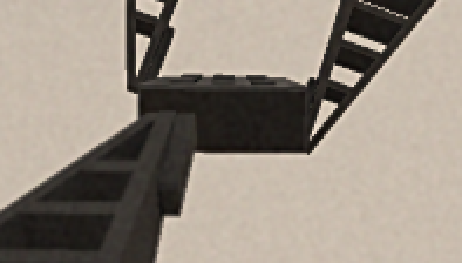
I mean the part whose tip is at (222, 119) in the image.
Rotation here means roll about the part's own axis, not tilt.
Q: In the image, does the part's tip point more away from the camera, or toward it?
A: Toward
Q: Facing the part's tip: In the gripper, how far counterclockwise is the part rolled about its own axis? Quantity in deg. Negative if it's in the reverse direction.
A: 19
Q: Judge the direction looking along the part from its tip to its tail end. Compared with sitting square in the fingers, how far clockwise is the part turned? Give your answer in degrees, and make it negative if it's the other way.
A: -19
